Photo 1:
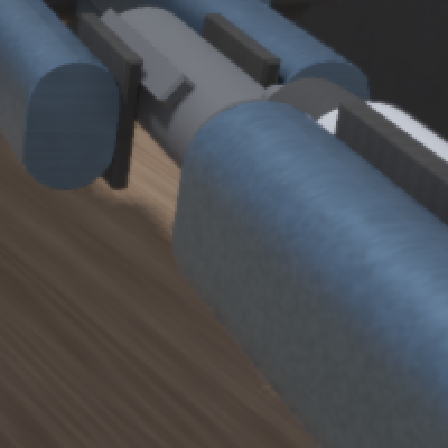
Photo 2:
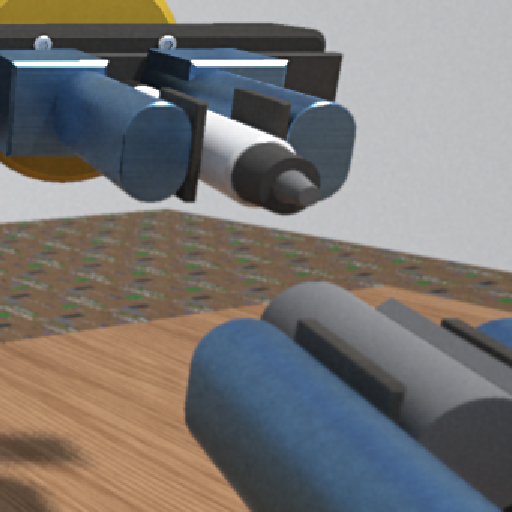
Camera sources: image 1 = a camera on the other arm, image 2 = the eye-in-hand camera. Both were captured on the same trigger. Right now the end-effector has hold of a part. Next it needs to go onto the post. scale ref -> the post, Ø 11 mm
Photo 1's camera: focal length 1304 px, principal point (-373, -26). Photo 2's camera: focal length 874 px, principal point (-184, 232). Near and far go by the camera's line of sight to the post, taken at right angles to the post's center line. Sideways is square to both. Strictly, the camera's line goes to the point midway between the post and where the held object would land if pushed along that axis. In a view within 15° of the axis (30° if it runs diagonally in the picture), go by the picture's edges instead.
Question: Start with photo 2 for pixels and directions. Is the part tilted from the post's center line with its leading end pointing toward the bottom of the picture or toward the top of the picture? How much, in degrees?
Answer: 0°
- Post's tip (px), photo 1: (276, 98)
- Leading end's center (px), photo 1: (248, 154)
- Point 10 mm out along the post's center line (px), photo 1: (234, 64)
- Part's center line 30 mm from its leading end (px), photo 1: (154, 65)
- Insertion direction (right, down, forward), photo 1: [0.00, 0.30, -0.95]
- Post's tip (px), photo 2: (309, 196)
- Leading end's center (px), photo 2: (307, 328)
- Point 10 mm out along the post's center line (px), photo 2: (345, 214)
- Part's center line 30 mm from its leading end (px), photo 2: (448, 436)
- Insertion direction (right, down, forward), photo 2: [0.01, -0.30, 0.95]
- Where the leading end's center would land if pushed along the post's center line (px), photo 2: (250, 284)
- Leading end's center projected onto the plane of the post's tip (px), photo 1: (321, 223)

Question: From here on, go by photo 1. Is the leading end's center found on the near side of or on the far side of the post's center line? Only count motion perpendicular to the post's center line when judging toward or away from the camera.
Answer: Far side

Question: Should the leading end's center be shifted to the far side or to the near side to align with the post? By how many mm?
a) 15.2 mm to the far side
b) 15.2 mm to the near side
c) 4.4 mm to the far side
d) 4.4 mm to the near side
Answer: b

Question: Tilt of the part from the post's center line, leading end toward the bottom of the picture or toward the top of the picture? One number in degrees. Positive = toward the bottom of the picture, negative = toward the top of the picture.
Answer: 0
